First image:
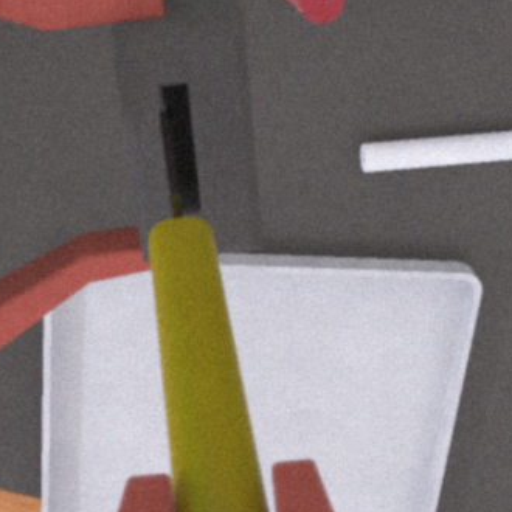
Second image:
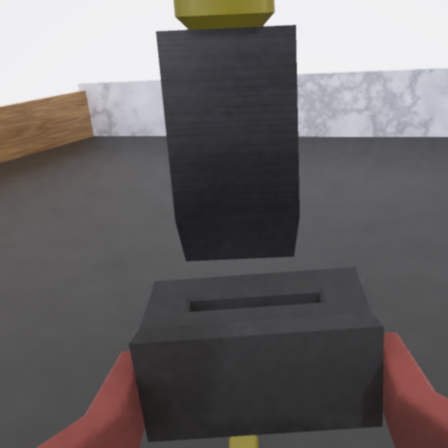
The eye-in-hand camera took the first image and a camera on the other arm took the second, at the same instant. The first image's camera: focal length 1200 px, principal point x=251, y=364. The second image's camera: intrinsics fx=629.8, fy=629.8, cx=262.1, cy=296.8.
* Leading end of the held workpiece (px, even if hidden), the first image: x=168, y=162
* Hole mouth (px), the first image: x=181, y=151
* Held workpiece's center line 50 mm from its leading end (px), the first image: x=187, y=287
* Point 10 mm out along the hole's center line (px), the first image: x=183, y=170
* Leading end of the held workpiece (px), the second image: x=240, y=258
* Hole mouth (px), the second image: x=254, y=299
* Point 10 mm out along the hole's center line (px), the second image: x=250, y=253
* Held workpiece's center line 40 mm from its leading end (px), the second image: x=226, y=28
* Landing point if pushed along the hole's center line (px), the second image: x=244, y=306
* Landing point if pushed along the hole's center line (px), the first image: x=167, y=143
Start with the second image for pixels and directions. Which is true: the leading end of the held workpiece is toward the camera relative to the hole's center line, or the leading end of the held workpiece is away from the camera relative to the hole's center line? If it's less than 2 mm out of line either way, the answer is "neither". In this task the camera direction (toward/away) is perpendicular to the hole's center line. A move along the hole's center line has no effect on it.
Toward
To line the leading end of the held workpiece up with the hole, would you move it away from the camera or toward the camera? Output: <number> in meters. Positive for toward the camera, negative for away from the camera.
-0.0024
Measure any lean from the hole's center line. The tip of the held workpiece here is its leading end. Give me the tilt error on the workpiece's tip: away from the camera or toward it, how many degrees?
Toward the camera, 2°
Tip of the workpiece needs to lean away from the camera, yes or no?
Yes
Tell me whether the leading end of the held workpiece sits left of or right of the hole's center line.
Left
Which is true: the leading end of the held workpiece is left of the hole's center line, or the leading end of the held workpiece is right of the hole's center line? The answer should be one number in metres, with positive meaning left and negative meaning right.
0.0021
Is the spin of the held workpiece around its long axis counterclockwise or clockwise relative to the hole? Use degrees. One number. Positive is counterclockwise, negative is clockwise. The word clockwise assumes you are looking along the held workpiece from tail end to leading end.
0
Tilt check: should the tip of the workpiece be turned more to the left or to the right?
right
